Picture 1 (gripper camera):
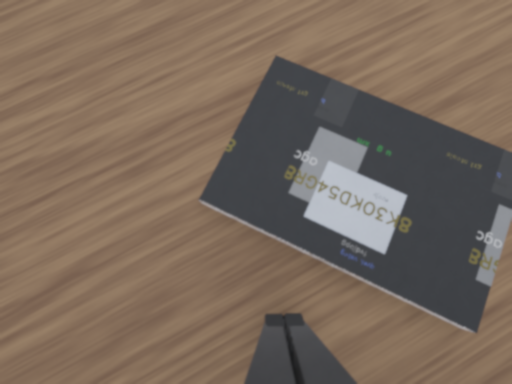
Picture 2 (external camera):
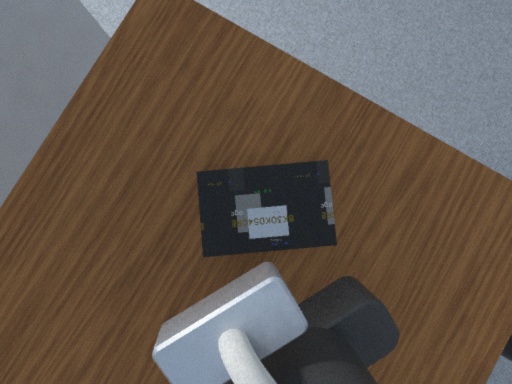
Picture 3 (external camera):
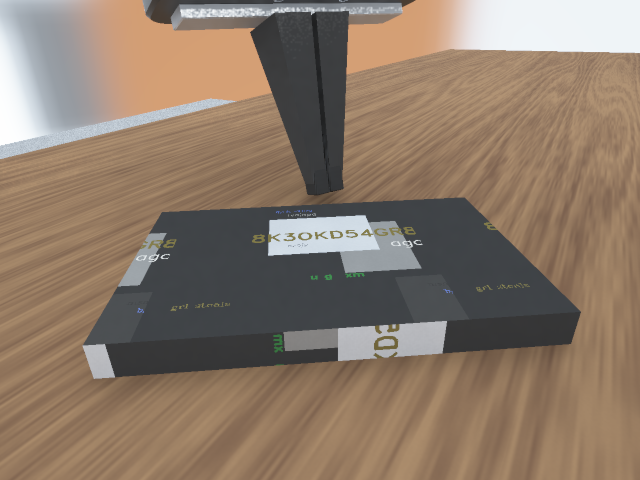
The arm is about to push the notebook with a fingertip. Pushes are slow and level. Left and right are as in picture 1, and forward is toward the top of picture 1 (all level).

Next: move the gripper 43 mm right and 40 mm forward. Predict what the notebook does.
It slides, and turns counterclockwise by about 15° (seen from above).
